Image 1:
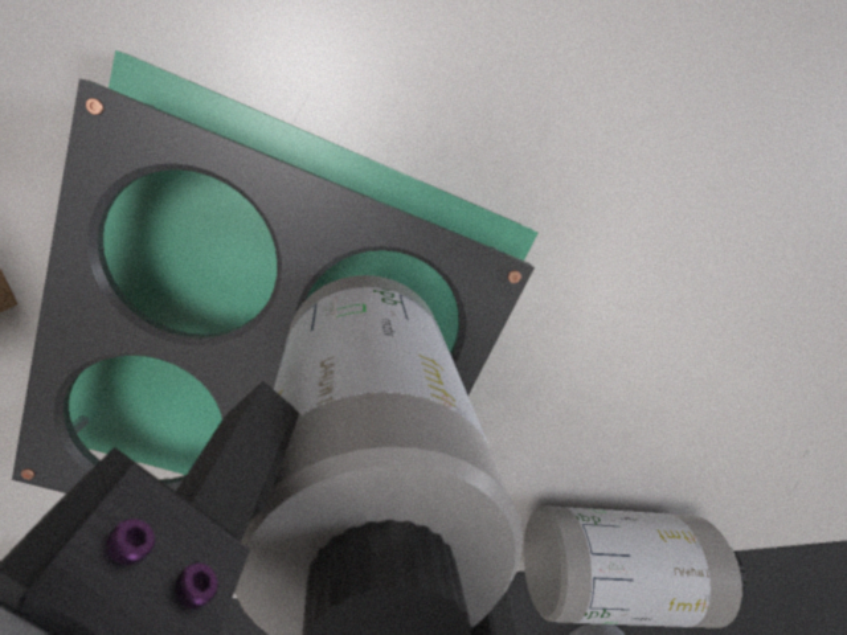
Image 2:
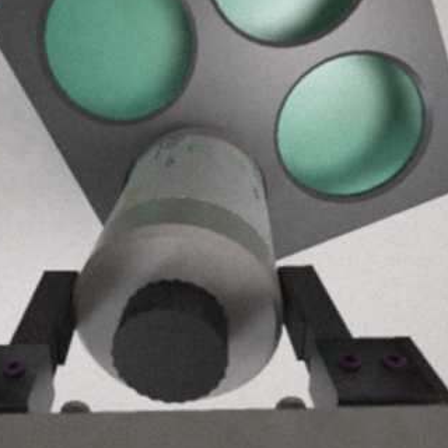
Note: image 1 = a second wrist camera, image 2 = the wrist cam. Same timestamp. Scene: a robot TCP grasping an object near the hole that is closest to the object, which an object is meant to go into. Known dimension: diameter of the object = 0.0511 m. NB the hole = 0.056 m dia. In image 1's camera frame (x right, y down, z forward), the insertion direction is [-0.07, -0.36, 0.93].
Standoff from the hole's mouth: 4.1 mm
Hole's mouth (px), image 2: (193, 200)
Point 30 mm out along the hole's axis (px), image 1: (382, 370)
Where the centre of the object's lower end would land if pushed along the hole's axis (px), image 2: (197, 185)
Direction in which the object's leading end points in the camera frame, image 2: [0.11, -0.40, 0.91]
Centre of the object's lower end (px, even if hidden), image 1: (364, 344)
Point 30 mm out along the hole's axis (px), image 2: (193, 230)
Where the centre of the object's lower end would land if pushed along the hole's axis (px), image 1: (365, 339)

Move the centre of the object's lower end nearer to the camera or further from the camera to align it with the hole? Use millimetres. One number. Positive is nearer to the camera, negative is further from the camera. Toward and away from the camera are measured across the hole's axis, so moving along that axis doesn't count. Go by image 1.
3.5

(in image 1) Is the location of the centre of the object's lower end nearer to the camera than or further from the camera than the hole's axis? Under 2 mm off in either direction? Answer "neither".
Further

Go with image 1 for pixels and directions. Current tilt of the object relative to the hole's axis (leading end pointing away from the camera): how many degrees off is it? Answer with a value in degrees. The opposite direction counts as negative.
-2

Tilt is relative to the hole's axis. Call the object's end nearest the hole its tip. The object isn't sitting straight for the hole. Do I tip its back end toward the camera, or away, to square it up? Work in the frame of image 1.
Toward
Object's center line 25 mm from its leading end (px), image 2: (193, 214)
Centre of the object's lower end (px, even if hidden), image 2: (197, 188)
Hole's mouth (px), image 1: (381, 330)

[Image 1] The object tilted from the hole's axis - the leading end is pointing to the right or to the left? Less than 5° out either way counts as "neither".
neither

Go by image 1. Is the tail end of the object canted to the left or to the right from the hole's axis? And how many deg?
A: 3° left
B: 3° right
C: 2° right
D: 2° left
B

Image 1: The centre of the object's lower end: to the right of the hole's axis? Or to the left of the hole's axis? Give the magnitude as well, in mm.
5.7 mm left
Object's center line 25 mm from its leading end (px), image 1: (367, 382)
